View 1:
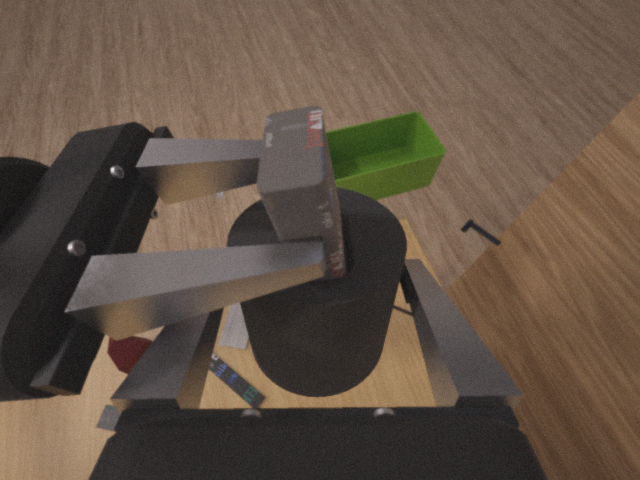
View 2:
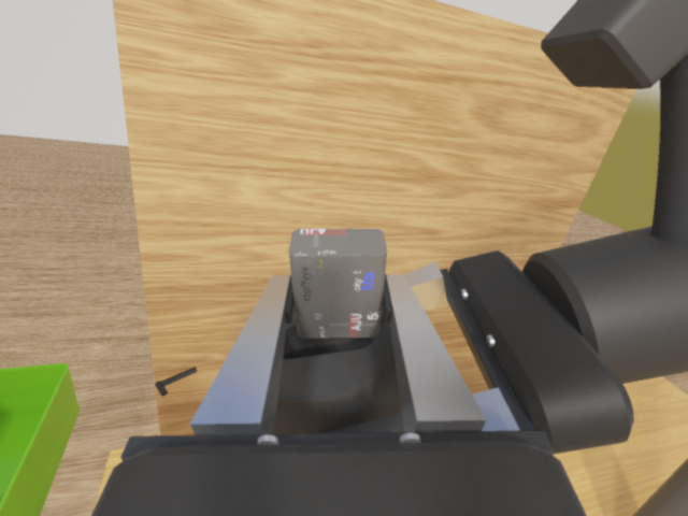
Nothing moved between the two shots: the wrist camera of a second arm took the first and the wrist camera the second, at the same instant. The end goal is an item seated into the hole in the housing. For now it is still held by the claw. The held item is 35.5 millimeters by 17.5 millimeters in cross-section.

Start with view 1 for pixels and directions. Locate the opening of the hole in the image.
(318, 236)
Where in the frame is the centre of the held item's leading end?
(319, 239)
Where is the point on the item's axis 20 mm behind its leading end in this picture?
(309, 203)
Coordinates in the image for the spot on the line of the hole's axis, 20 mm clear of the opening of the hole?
(317, 195)
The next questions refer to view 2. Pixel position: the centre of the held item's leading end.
(338, 322)
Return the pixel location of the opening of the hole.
(324, 333)
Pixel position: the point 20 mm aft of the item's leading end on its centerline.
(338, 289)
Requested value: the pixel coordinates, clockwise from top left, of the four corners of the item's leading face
(300, 308), (376, 308), (380, 337), (297, 338)
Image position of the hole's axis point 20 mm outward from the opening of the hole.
(315, 297)
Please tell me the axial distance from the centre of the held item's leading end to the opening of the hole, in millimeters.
4.7 mm
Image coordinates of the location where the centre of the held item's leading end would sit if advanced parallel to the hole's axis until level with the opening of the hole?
(340, 330)
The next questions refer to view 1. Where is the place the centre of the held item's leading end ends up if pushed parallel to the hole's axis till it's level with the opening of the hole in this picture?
(319, 248)
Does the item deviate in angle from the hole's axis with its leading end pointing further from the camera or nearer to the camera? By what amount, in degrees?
further, 11 degrees
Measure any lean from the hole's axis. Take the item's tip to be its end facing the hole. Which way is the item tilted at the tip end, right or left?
Right
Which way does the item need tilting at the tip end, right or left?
Left
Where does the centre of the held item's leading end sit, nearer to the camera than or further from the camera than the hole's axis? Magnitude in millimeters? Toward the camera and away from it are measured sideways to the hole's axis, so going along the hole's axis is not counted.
nearer, 7.2 mm
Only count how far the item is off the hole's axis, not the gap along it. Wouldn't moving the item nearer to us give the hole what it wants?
No
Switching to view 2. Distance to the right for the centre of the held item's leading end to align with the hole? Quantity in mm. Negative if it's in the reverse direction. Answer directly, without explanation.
-7.2
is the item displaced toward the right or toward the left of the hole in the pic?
toward the right
